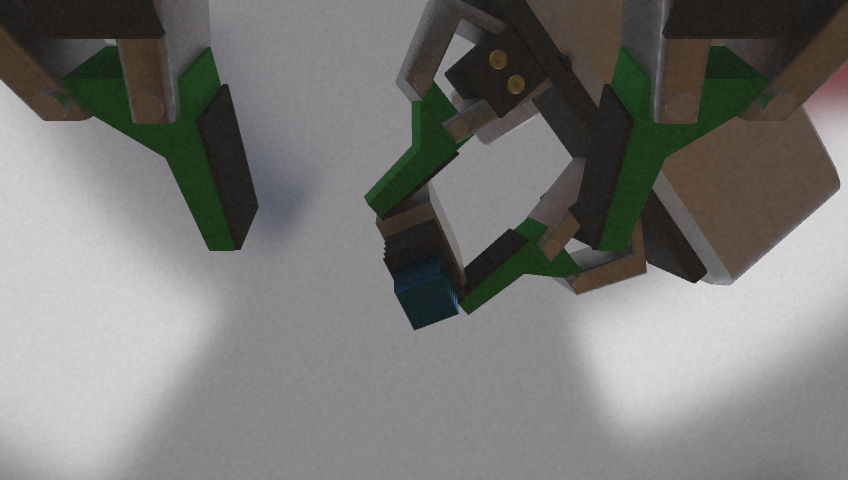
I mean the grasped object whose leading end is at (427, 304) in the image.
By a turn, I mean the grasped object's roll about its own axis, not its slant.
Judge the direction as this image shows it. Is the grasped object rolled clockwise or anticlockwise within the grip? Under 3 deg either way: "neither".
Clockwise

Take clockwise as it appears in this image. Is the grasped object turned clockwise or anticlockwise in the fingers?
Clockwise

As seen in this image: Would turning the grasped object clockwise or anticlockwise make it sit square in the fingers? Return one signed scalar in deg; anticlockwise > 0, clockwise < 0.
16

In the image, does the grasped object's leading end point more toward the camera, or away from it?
Toward

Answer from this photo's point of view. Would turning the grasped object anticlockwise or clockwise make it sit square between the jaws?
Anticlockwise
